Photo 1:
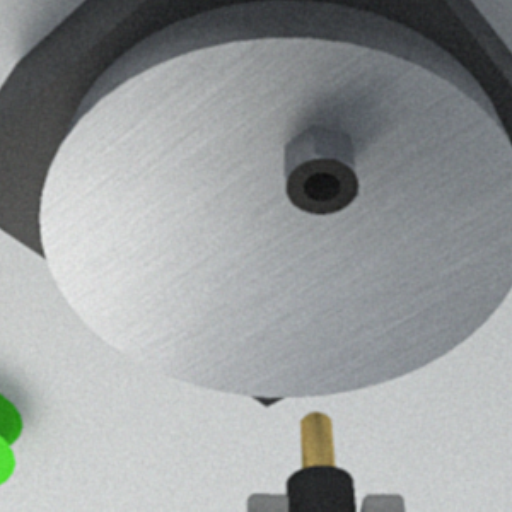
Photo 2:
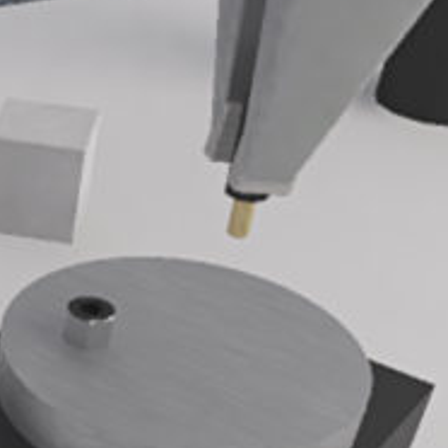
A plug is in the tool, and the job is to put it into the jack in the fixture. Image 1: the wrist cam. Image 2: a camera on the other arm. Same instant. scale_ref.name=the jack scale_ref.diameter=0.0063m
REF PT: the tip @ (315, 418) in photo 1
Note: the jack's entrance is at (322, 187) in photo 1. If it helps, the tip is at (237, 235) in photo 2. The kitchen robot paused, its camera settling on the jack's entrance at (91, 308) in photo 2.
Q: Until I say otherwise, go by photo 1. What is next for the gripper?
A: Shift the plug 3.2 mm right and 34.3 mm to the near side. Then slide it straight in.
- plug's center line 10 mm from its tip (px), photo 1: (319, 477)
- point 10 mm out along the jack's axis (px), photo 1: (325, 229)
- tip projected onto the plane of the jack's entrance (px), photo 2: (220, 303)
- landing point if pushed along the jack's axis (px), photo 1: (311, 324)
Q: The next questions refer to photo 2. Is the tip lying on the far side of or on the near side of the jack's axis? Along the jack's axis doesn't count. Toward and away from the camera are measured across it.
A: far side
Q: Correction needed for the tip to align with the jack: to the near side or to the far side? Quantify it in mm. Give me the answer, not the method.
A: near side, 13.2 mm
